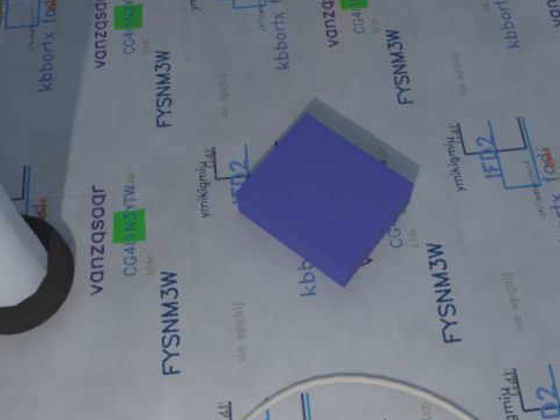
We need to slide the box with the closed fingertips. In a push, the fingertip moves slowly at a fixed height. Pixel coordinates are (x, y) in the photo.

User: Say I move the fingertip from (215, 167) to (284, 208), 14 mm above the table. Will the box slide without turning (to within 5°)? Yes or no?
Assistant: No

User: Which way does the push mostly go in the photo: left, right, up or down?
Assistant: right
